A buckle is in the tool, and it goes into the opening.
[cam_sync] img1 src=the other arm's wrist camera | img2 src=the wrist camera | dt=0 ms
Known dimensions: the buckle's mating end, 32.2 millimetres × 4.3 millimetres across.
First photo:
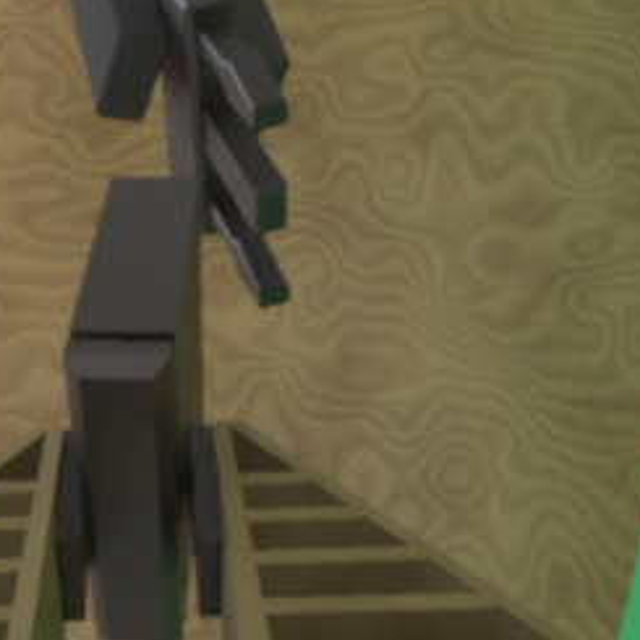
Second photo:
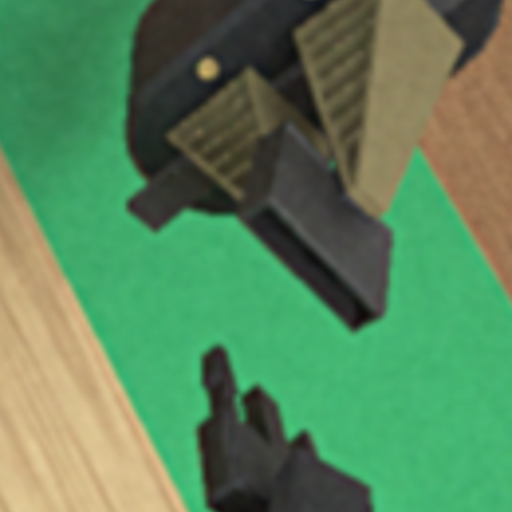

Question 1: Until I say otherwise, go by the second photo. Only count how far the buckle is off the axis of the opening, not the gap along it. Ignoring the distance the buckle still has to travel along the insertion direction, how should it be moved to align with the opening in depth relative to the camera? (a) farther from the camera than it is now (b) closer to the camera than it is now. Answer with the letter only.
b

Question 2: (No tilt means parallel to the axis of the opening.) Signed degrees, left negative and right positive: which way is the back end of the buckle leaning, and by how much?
+13°

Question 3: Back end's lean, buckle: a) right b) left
a

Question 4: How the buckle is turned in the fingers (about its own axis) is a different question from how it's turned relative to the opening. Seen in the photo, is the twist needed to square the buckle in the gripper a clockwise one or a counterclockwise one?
It's a counterclockwise twist.

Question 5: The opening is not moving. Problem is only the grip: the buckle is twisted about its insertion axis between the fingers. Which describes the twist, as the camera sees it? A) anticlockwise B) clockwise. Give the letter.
B

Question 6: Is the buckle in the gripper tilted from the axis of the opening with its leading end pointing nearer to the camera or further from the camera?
Further

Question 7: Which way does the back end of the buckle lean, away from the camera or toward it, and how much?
Toward the camera, 15 degrees.

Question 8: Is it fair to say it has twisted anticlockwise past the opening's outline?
No

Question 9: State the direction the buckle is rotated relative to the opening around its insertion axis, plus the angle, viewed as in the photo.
clockwise, 3°

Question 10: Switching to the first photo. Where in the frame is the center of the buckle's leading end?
(272, 211)

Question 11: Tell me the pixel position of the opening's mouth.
(162, 327)

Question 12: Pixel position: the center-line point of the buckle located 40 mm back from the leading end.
(193, 85)

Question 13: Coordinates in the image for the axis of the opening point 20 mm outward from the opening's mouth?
(179, 232)

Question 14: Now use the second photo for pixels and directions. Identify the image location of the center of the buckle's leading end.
(259, 398)

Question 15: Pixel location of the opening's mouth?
(312, 269)

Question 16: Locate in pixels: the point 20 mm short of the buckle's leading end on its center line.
(272, 459)

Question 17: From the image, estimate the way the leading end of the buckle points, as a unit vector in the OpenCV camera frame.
[-0.16, -0.58, 0.80]

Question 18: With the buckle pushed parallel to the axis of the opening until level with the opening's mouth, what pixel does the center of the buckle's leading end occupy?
(278, 300)

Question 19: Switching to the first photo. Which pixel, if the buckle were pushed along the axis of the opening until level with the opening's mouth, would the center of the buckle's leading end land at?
(262, 346)

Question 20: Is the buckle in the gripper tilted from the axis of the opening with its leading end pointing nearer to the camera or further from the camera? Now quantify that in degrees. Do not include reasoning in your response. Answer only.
Nearer, 2°

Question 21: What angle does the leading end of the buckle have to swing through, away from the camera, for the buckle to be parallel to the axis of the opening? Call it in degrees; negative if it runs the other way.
2
